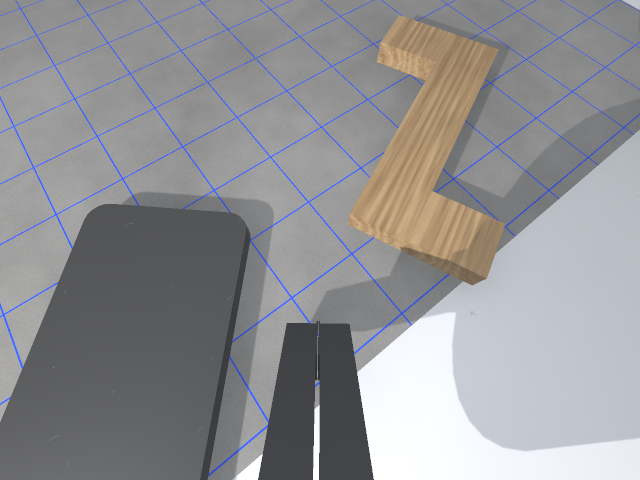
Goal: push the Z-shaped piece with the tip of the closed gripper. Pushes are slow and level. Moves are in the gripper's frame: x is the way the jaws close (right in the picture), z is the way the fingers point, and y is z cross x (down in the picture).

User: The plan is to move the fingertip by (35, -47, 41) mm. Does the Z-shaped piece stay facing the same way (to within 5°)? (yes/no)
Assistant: yes
